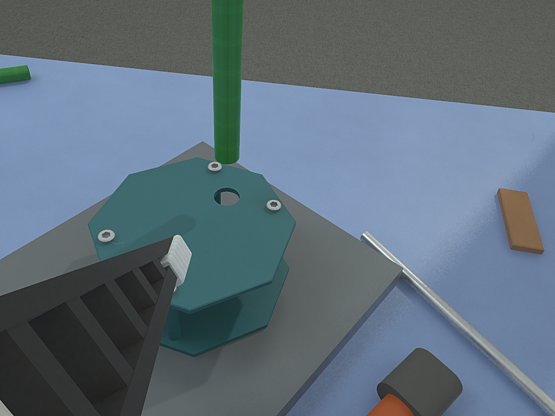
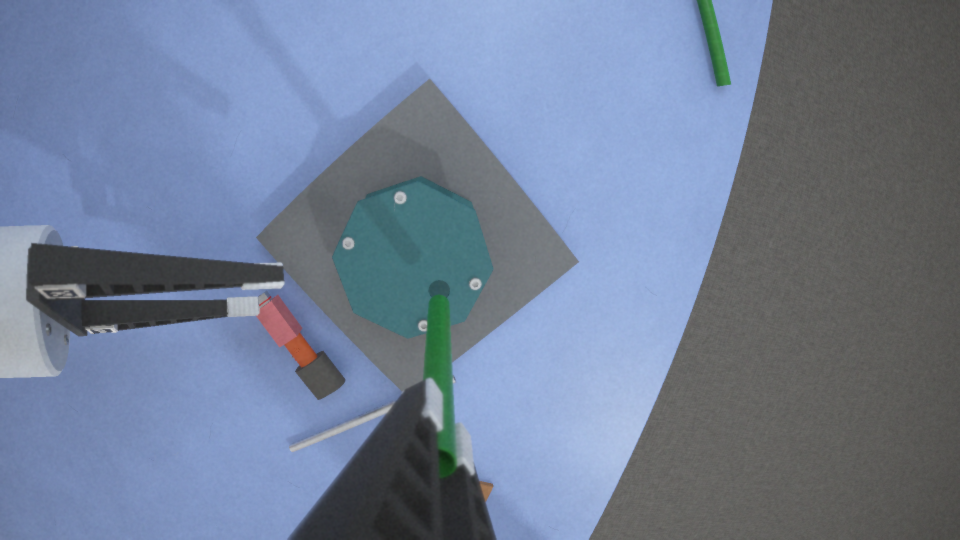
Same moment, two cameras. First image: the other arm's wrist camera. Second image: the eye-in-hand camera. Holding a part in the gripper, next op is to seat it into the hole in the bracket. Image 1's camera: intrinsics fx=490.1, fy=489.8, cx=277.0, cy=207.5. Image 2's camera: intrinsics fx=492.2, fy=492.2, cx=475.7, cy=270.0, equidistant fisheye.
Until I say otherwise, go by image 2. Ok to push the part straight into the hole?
Yes. It's lined up and straight, so slide it straight in.
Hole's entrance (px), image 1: (226, 196)
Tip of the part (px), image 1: (226, 156)
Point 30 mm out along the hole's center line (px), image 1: (227, 138)
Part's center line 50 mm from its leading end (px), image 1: (227, 32)
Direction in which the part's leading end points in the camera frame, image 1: [-0.07, 0.70, 0.71]
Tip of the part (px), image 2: (439, 304)
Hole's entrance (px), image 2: (439, 290)
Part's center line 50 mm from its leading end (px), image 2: (438, 349)
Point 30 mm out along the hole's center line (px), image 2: (438, 310)
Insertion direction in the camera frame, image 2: [-0.07, -0.26, 0.96]
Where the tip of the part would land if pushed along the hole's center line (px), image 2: (439, 290)
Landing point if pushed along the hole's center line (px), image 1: (226, 196)
